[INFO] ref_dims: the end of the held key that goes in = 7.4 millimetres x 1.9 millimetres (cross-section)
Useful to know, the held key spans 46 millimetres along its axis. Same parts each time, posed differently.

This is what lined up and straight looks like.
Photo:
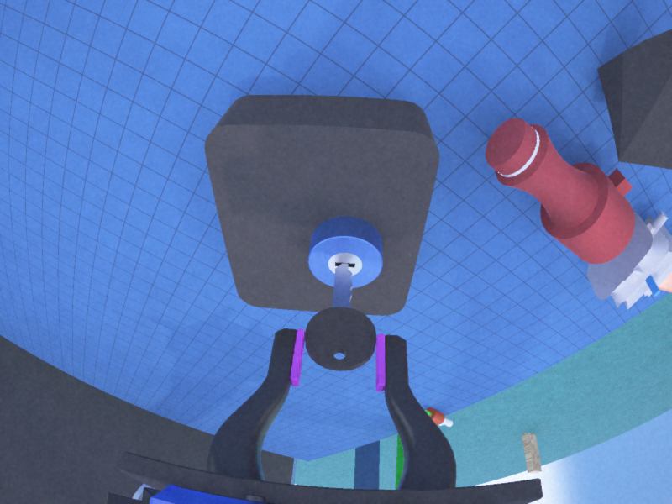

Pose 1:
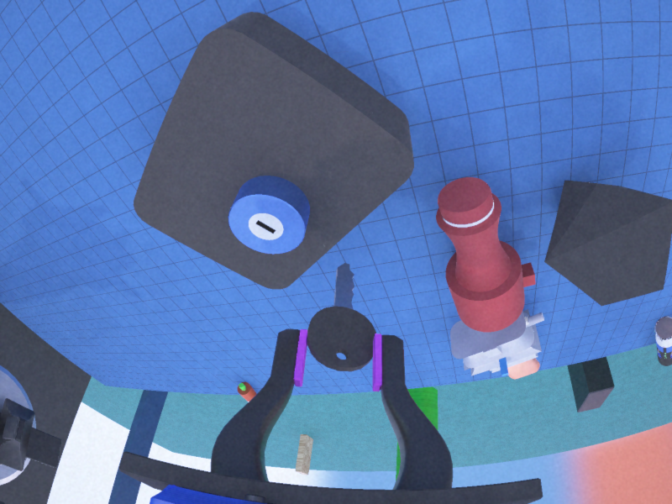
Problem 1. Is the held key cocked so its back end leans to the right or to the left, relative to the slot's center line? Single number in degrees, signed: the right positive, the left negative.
+2
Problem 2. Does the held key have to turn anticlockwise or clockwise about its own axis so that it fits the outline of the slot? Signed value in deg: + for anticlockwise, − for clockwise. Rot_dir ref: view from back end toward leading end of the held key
-22
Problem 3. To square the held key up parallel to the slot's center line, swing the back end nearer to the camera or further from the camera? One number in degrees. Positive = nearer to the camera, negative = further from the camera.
-2
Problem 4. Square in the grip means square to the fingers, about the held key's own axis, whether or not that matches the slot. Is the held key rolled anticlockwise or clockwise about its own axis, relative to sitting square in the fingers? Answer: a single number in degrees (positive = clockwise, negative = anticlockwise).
+13
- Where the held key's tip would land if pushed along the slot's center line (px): (346, 264)
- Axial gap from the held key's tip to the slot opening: 0.2 mm

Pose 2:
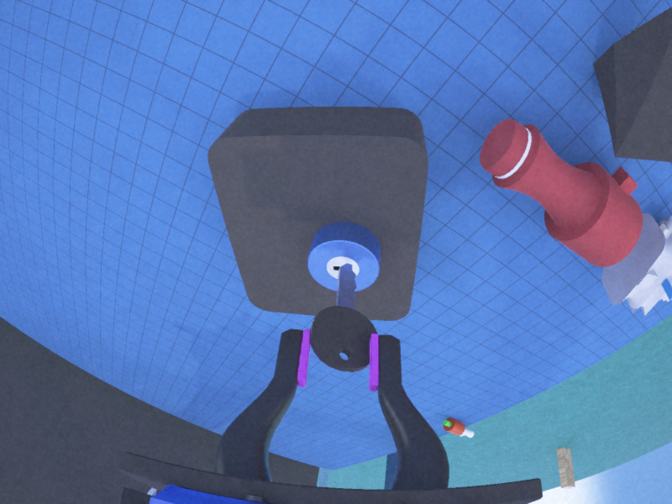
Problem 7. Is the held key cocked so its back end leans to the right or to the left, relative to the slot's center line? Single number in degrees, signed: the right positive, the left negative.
+4
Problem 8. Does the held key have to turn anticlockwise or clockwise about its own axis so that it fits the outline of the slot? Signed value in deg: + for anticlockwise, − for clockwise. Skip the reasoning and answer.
+23
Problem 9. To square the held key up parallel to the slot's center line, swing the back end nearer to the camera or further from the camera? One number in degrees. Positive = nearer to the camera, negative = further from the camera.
+1
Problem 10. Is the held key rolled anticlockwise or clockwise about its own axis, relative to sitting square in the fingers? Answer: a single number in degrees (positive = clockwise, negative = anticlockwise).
+18
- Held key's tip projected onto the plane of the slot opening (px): (349, 261)
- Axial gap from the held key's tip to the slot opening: 2.3 mm
